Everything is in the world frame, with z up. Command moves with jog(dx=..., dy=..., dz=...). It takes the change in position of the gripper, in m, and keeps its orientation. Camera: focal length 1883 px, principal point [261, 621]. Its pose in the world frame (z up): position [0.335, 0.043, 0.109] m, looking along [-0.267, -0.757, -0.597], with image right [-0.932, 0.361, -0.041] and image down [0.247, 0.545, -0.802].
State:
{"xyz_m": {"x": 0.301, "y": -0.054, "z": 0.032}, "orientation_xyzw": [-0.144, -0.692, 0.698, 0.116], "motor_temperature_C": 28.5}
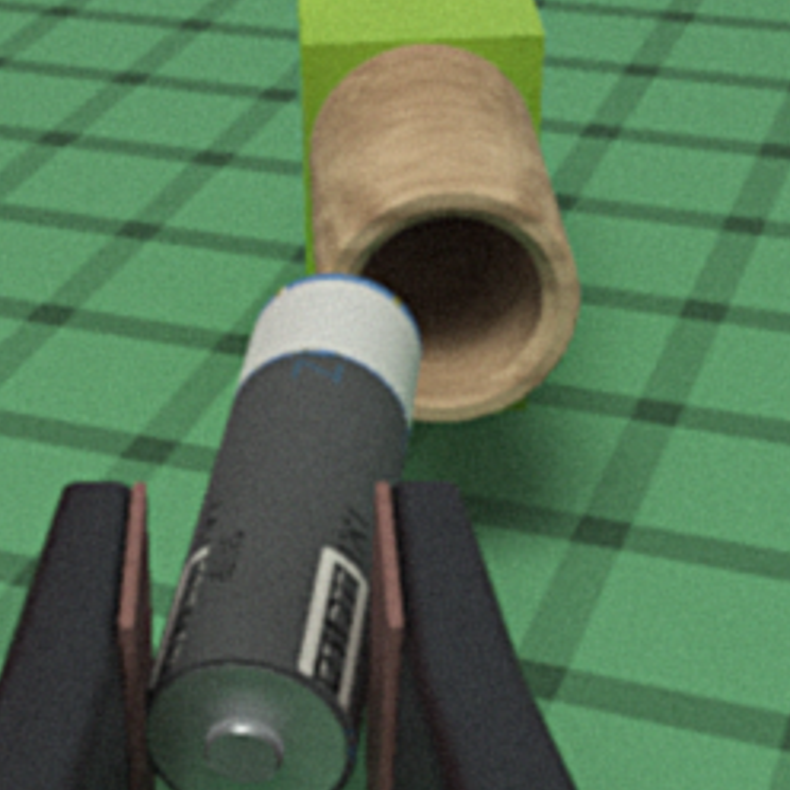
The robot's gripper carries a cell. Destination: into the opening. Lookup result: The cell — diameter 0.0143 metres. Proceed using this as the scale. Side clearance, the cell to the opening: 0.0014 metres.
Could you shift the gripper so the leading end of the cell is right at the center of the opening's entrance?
jog(dx=-0.013, dy=-0.005, dz=-0.002)
